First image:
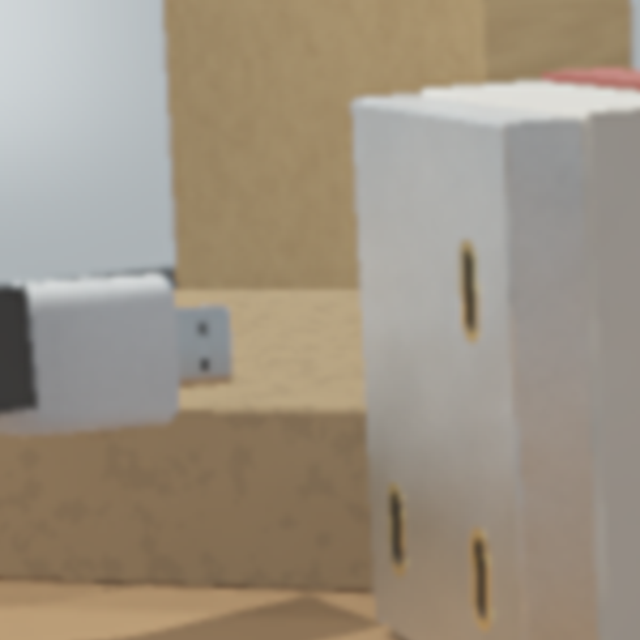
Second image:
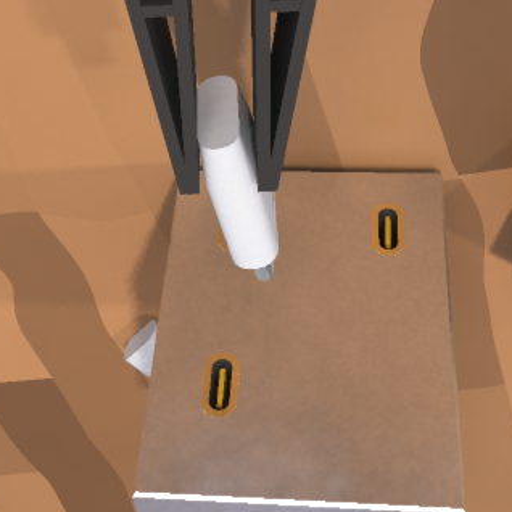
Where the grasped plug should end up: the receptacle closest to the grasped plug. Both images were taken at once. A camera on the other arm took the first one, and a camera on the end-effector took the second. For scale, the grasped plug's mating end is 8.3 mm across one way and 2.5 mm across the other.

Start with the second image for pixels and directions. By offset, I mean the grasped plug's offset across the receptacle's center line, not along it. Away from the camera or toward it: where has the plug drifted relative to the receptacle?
Away from it
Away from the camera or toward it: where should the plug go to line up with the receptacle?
Toward it
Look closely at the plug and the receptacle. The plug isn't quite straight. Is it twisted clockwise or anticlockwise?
anticlockwise
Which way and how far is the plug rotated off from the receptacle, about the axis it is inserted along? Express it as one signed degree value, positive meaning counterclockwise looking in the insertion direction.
+6°
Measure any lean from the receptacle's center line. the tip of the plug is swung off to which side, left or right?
right
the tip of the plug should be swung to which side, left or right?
left
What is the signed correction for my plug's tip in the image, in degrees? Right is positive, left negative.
-9°
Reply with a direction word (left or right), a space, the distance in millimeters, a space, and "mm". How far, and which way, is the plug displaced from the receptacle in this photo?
right 7.9 mm
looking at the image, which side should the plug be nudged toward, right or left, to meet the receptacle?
left
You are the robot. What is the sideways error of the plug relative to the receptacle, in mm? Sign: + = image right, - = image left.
+7.9 mm
